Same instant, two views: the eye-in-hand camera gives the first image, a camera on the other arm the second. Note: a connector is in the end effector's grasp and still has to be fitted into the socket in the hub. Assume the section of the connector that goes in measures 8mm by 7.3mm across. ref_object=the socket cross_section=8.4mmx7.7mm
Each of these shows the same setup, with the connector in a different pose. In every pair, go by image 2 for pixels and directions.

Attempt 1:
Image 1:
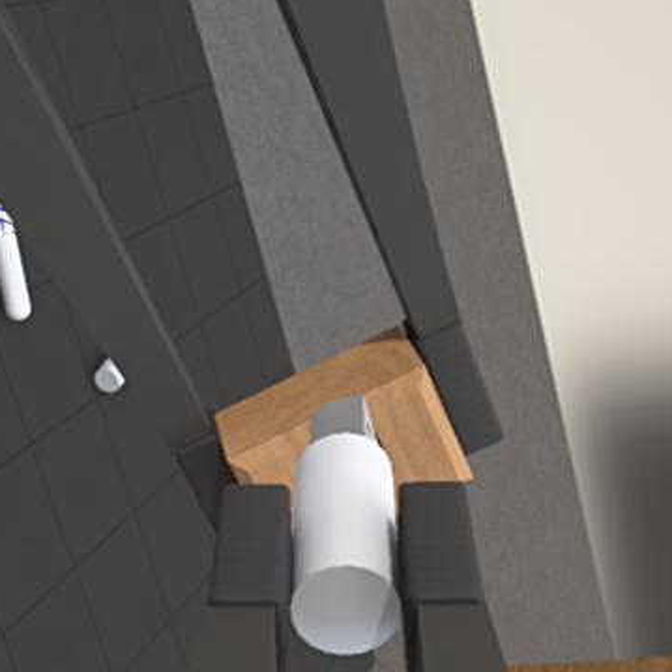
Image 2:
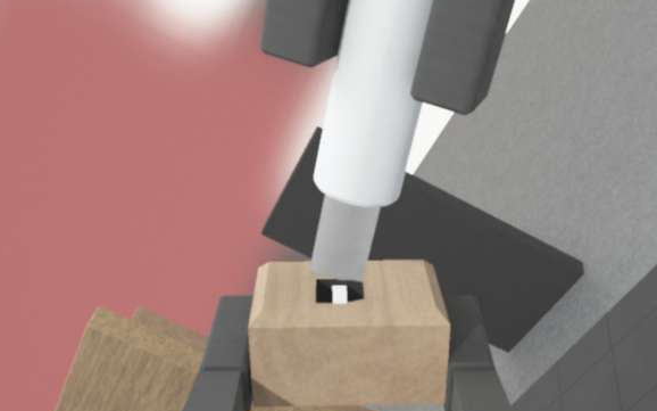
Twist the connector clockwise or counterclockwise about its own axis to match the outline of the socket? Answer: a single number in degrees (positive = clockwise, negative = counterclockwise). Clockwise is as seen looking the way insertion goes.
-8

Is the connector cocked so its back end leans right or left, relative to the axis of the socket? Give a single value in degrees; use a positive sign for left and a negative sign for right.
-12

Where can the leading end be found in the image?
x=338, y=265

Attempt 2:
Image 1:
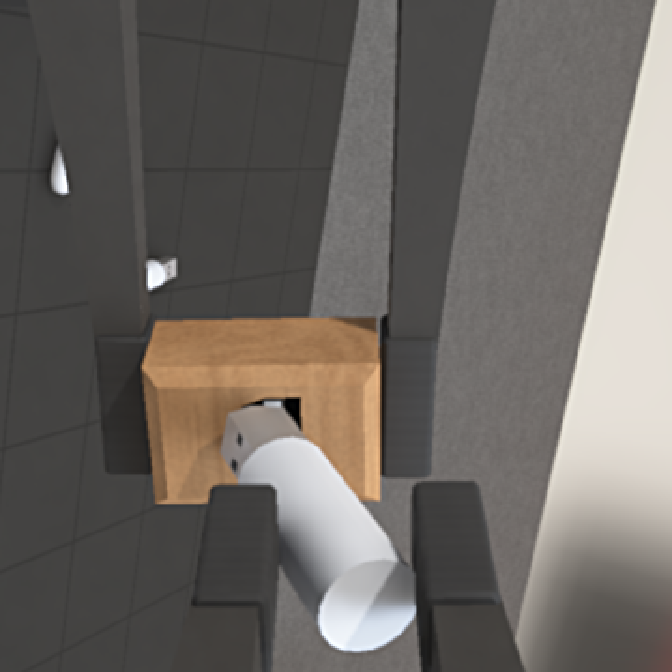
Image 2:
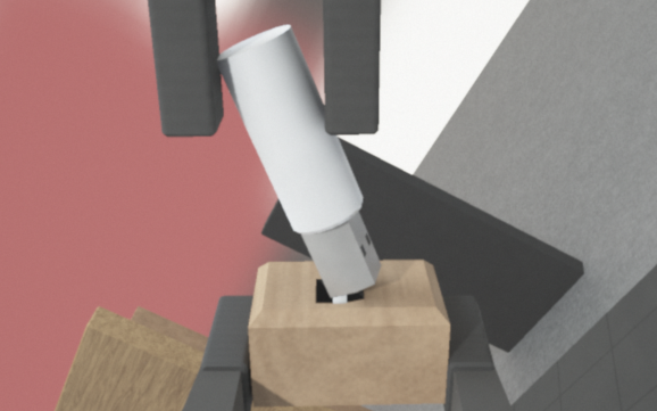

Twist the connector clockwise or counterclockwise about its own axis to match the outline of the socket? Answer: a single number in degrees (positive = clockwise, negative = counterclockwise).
-15

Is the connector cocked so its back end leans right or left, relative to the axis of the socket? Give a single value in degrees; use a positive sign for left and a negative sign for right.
22

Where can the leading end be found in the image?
x=357, y=280

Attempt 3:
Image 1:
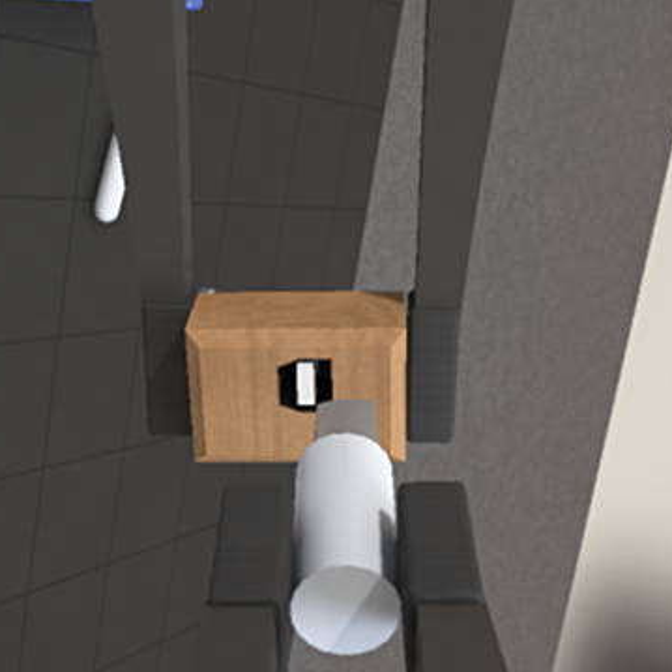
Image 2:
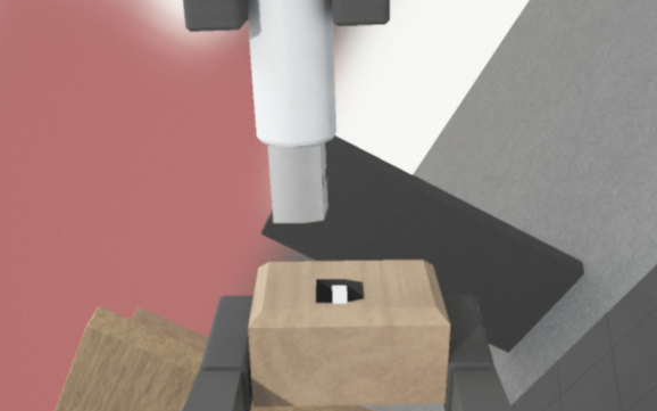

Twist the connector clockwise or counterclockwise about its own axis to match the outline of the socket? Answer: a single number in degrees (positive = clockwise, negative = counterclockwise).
-6

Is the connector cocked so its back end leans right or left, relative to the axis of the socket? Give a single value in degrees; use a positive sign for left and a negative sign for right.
2

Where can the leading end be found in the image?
x=302, y=214

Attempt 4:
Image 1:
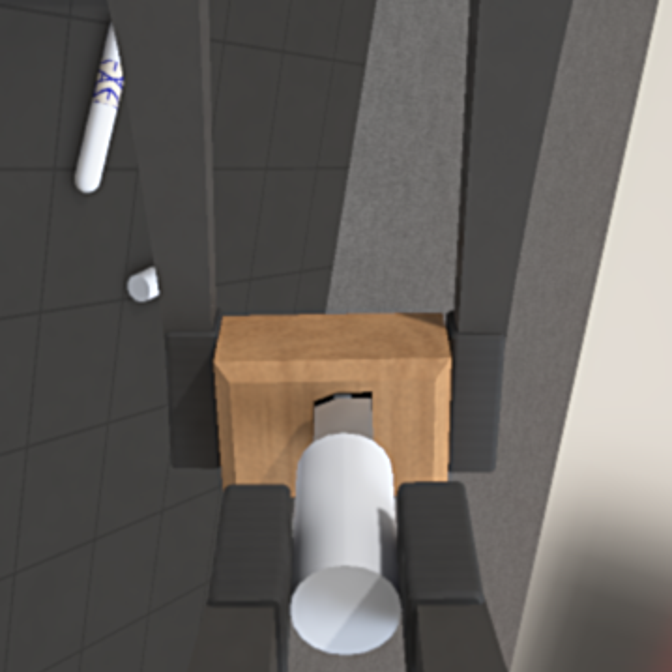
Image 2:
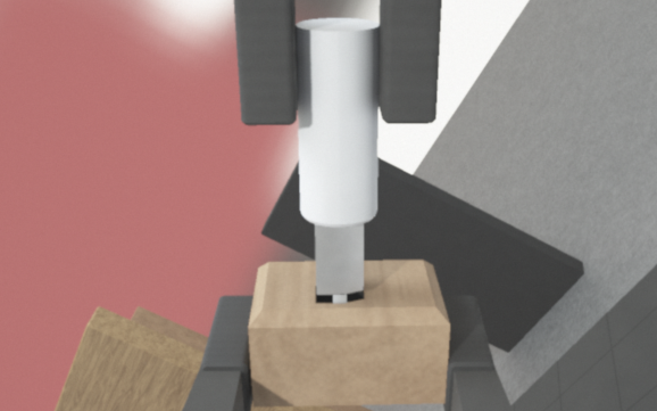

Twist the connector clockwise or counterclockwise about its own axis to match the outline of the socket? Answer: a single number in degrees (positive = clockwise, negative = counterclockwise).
0

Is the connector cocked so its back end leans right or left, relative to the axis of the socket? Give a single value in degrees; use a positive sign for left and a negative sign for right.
0

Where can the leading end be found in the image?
x=339, y=283
